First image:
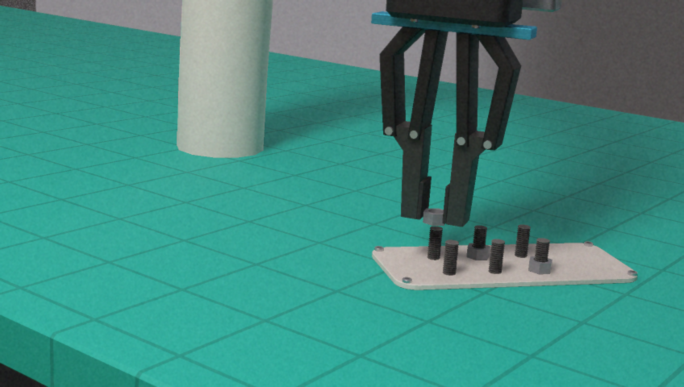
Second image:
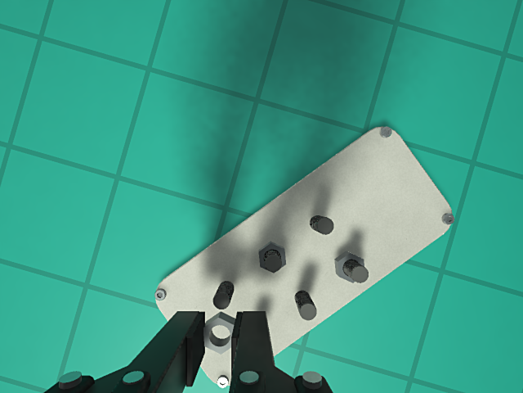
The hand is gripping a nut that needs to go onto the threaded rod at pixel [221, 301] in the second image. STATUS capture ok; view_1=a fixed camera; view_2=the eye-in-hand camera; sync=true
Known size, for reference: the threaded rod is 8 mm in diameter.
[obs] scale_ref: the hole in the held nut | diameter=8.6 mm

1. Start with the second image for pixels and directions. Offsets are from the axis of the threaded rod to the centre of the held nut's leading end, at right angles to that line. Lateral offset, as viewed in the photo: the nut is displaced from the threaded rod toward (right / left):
Right

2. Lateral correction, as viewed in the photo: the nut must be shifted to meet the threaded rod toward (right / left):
Left

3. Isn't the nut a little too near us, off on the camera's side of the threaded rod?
No

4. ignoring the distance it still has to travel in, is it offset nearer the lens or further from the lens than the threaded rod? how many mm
further from the lens, 8.6 mm
